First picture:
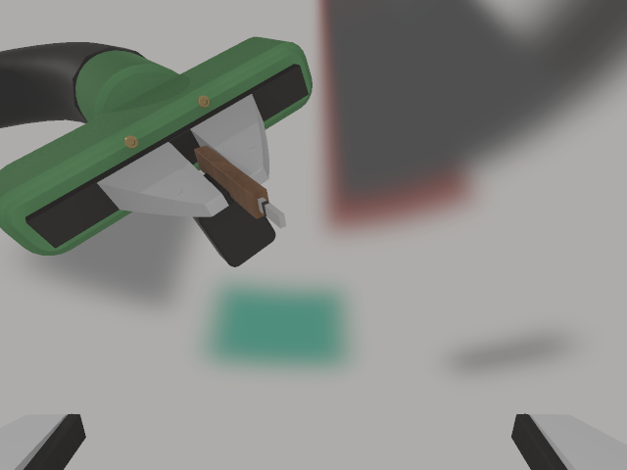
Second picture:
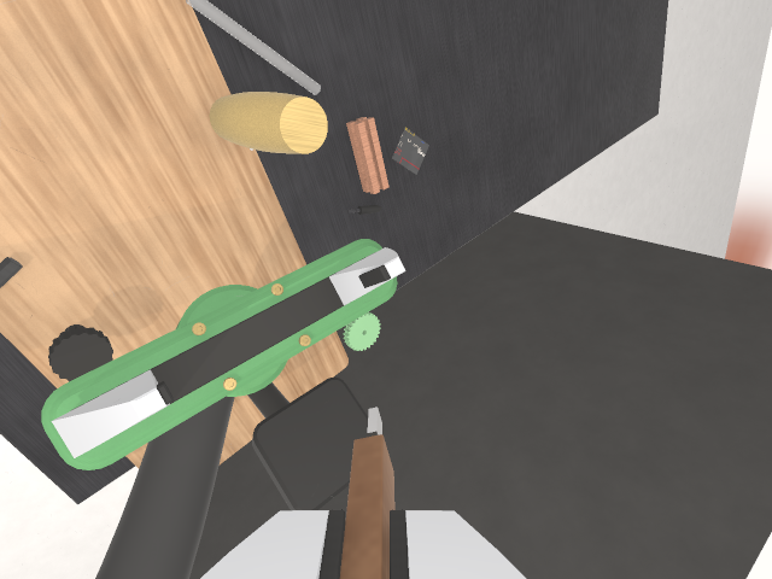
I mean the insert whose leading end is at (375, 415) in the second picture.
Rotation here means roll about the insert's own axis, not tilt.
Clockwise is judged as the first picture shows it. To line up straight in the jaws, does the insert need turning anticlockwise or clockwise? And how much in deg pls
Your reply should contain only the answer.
14° anticlockwise
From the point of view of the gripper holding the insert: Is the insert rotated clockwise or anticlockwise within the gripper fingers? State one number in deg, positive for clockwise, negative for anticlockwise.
-14
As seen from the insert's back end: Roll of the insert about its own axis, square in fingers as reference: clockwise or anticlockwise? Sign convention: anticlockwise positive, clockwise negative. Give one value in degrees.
14
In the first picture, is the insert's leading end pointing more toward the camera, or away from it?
toward
